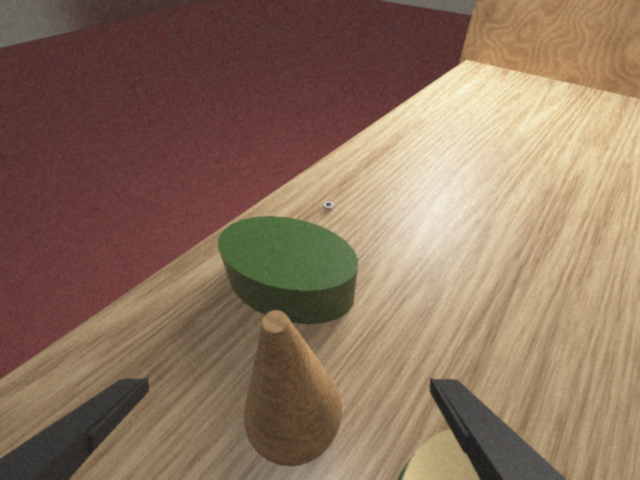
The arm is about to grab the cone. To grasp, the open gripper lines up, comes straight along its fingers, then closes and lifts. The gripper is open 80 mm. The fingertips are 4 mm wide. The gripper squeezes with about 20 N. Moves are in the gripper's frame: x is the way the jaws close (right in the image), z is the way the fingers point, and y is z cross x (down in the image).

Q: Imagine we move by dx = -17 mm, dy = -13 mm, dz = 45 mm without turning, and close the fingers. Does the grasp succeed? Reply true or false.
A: false

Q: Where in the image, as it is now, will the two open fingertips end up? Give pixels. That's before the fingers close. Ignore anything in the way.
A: [162, 295] and [353, 295]

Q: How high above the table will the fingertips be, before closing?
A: 112 mm

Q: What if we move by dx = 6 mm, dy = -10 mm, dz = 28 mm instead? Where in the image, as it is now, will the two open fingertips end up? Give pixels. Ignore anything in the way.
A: [203, 318] and [422, 318]

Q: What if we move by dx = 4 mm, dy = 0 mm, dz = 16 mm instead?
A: [185, 358] and [425, 358]
